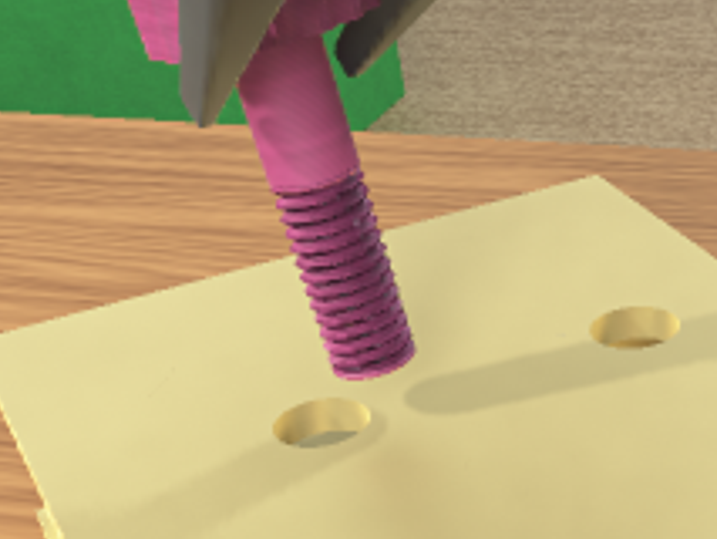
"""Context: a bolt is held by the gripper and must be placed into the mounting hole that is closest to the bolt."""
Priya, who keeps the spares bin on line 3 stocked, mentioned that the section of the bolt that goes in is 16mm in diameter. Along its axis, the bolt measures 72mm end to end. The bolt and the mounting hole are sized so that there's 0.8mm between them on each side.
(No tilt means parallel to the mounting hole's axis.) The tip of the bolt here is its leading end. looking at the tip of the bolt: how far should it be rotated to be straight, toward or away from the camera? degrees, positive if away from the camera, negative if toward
+5°
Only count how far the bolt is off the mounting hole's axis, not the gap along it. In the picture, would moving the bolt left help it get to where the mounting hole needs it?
Yes
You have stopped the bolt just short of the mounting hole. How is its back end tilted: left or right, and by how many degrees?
Left, 6°
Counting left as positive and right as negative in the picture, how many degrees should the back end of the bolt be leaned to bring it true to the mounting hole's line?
-6°
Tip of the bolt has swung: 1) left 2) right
2
